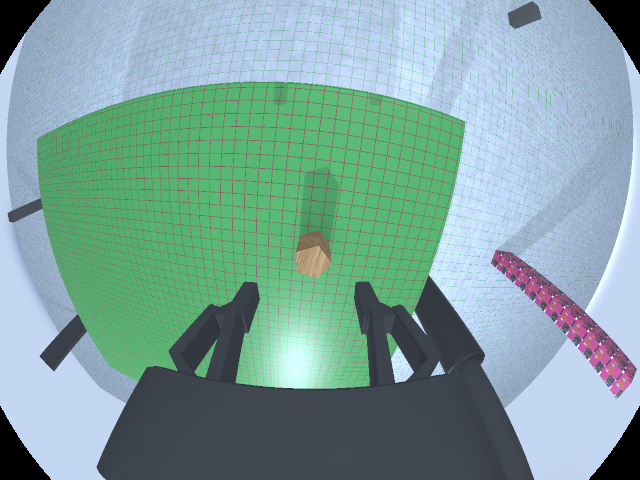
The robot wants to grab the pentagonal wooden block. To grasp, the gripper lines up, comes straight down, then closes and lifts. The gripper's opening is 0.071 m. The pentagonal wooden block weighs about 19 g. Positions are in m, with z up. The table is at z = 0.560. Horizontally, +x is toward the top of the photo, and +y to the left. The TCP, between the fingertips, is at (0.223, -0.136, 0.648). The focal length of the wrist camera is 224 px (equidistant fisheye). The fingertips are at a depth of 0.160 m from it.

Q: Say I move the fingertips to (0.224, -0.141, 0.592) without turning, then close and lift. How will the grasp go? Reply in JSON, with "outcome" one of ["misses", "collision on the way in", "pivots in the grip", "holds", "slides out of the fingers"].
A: {"outcome": "holds"}
